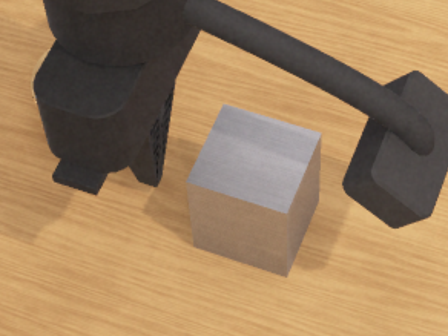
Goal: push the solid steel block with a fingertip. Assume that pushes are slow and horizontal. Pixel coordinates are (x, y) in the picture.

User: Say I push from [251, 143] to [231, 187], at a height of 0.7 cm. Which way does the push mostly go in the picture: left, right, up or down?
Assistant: down

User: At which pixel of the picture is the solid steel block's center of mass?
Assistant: [255, 191]

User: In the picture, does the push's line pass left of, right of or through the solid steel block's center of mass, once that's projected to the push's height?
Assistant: Left of it

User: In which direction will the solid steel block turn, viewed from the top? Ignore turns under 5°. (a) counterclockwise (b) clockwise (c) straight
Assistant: a
